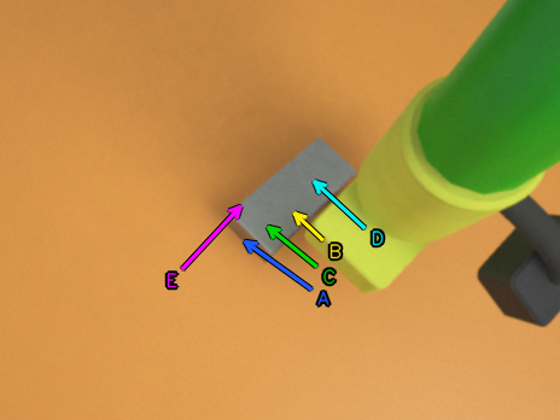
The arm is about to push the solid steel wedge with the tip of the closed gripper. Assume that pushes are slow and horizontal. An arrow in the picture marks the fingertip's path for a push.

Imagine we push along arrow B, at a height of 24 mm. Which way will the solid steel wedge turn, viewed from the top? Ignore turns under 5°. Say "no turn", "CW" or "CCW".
no turn
